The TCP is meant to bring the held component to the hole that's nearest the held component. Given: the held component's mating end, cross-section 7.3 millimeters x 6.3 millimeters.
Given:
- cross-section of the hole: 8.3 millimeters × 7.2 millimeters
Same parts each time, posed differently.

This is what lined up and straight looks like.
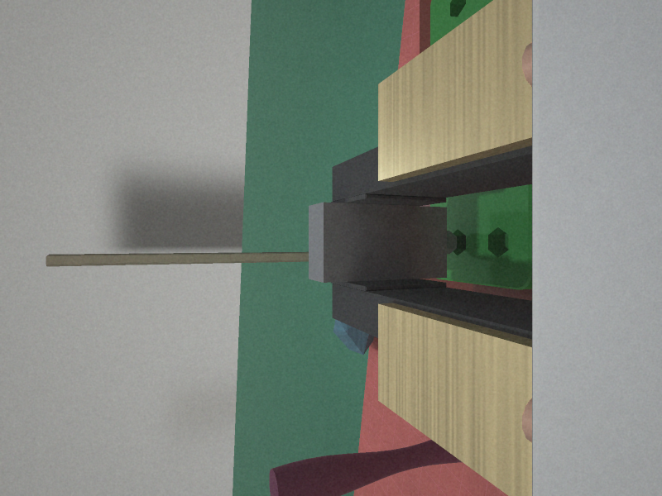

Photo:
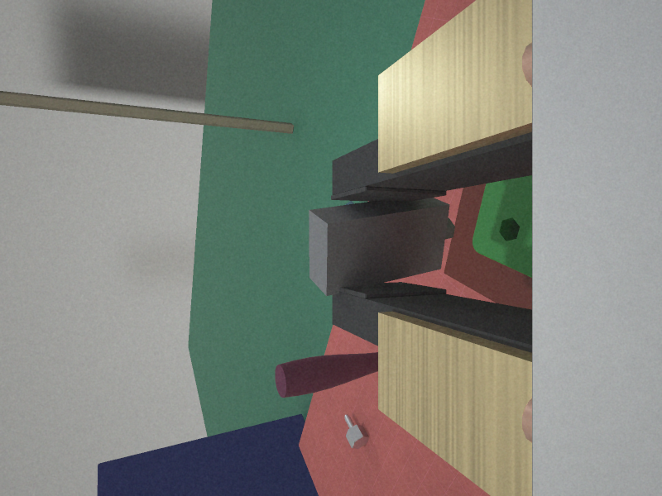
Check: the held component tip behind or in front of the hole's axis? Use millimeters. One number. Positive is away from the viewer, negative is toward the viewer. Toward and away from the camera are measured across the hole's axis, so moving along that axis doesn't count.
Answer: 1.9

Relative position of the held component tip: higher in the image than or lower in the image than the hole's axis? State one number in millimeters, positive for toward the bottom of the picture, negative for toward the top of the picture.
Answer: -0.8

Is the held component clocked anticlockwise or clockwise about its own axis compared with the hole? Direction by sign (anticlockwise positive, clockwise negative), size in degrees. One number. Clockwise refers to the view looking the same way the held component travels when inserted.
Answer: -2.2

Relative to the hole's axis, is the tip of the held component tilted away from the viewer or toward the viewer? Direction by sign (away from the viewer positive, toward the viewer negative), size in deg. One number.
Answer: -3.1
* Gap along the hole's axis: 25.6 mm

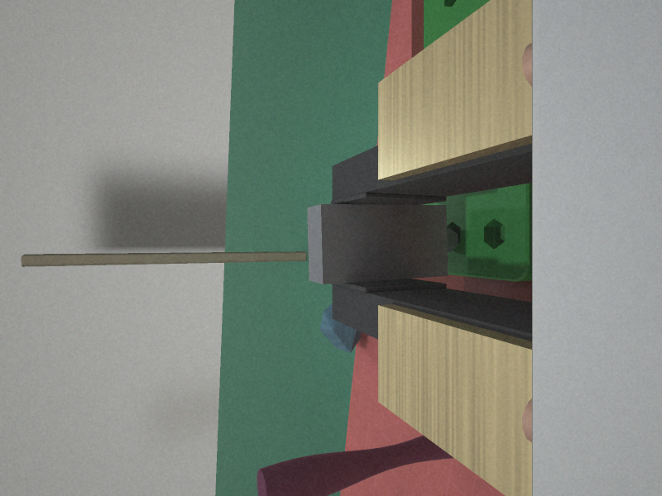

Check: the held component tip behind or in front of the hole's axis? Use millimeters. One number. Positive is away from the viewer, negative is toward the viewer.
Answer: -0.1

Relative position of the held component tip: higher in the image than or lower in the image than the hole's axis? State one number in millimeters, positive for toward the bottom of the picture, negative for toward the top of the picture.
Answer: 1.6

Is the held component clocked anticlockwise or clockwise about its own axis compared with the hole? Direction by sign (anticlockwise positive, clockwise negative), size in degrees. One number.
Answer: 0.0

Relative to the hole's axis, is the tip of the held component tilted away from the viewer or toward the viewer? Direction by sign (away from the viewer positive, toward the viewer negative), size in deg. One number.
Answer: -3.7
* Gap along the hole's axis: 0.4 mm
